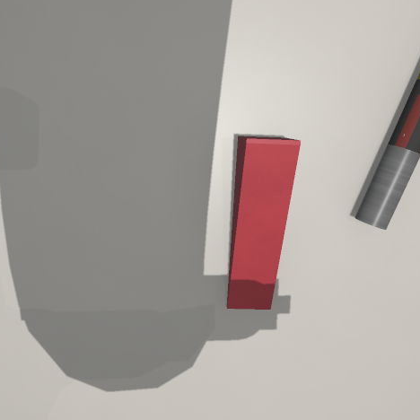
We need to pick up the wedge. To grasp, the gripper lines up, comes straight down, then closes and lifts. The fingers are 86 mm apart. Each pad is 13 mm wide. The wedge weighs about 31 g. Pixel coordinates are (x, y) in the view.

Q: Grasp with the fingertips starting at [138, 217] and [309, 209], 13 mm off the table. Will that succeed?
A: Yes.
